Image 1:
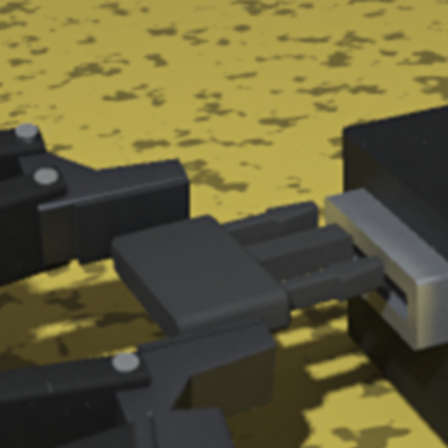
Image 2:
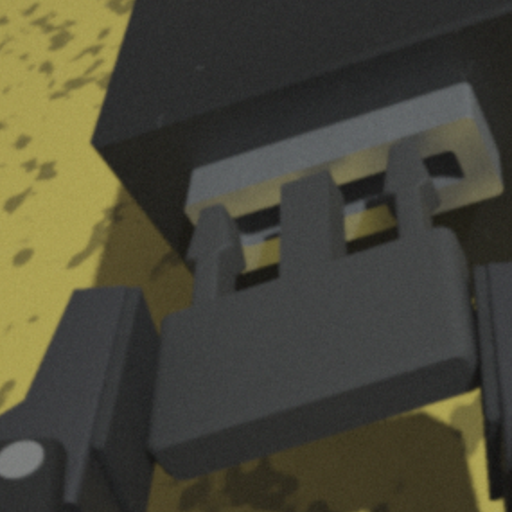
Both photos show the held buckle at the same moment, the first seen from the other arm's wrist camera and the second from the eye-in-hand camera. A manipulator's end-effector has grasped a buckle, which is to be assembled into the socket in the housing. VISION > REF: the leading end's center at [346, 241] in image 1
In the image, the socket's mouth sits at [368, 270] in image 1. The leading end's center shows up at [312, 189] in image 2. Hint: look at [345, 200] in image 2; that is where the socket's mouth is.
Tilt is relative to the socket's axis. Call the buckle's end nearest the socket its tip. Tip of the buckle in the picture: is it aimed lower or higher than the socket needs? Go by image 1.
higher

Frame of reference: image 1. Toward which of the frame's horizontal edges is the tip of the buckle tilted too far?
Toward the top edge

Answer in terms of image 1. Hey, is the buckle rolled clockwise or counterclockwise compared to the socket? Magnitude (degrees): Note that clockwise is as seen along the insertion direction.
Clockwise, 1°

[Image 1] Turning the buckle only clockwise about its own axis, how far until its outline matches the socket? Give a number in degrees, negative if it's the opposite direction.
-1

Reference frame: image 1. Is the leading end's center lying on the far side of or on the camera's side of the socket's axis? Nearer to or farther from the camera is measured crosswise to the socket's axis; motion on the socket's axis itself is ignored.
Camera's side

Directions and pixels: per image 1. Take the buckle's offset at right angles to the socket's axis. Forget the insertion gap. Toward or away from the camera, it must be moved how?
Away from the camera

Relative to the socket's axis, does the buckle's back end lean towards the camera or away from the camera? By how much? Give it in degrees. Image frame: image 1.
Towards, 3°

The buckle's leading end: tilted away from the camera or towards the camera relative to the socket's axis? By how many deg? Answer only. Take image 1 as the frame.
Away, 3°

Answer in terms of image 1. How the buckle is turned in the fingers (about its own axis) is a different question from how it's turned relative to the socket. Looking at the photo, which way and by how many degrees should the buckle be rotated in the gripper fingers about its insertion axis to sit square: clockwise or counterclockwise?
clockwise, 16°

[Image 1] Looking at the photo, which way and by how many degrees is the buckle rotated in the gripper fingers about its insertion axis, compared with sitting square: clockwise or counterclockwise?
counterclockwise, 16°

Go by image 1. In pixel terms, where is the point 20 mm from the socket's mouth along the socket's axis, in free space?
[275, 292]

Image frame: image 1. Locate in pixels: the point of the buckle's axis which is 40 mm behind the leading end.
[160, 291]

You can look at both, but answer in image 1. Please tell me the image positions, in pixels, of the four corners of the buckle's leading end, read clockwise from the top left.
[310, 199], [384, 261], [384, 287], [311, 223]

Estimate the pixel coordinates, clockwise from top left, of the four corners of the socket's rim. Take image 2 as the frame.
[224, 220], [452, 148], [467, 179], [244, 248]

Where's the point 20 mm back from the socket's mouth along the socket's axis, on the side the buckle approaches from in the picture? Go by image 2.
[341, 293]

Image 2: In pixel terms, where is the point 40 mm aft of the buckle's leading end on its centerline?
[316, 398]

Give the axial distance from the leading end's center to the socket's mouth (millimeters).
3.7 mm

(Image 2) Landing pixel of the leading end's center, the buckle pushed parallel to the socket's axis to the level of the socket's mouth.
[313, 173]

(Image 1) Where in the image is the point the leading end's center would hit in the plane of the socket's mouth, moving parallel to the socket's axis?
[363, 237]

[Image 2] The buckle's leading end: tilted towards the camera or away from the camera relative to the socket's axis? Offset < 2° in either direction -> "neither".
neither
